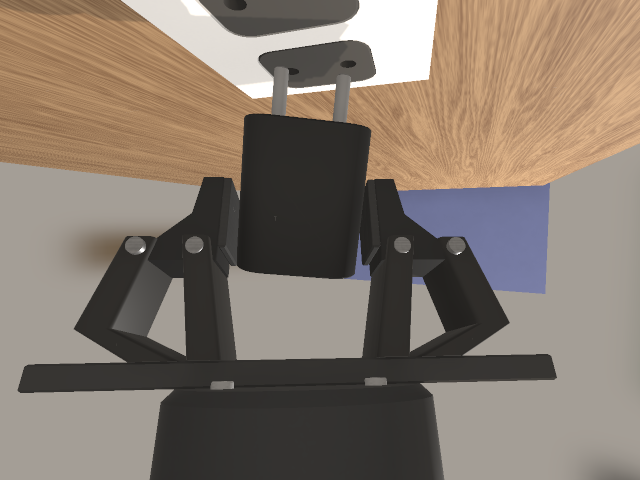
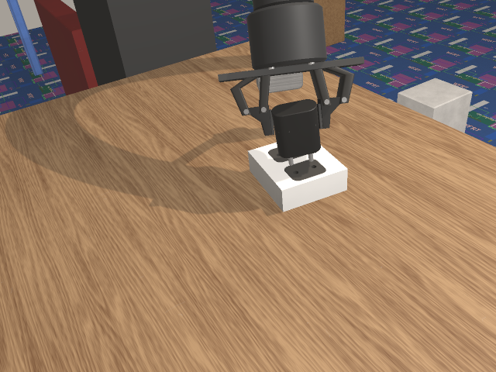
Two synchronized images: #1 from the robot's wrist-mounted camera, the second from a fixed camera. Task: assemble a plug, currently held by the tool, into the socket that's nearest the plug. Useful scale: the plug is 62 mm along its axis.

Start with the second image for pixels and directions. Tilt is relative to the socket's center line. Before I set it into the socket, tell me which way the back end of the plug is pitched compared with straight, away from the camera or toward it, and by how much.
Toward the camera by 7°
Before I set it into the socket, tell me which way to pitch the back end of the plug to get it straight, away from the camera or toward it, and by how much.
Away from the camera by 7°
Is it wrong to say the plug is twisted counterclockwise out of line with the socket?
Yes
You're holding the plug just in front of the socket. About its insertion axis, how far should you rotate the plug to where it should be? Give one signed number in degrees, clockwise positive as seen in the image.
-19°
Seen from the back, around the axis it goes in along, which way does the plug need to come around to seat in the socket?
Counterclockwise
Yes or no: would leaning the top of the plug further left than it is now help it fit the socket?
no
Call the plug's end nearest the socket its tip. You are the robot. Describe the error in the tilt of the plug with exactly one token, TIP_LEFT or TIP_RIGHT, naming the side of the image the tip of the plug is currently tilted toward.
TIP_RIGHT
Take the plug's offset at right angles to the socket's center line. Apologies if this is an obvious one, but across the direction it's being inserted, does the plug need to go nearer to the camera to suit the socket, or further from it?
nearer
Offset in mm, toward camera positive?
-6.2 mm
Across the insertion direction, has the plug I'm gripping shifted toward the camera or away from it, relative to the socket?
It has shifted away from the camera.
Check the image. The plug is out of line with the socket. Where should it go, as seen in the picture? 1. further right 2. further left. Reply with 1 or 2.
1
